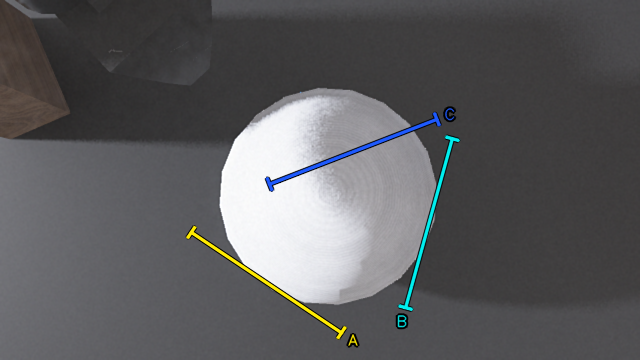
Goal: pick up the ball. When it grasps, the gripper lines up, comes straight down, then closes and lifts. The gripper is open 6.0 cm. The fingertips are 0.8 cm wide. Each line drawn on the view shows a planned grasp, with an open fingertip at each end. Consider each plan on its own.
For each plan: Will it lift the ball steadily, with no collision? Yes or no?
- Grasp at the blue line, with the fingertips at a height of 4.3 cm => No
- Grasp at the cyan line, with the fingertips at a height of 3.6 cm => No
